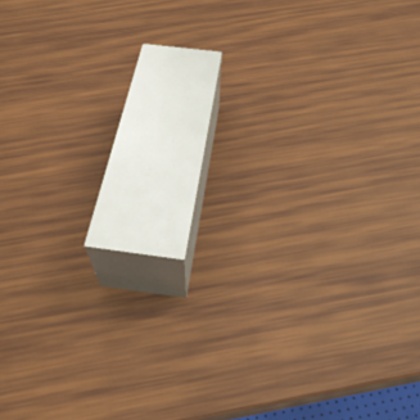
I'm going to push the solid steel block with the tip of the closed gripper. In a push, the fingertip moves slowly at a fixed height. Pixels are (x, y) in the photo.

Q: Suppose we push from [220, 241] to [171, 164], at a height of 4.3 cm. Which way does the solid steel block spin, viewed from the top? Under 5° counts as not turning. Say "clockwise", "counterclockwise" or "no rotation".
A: clockwise
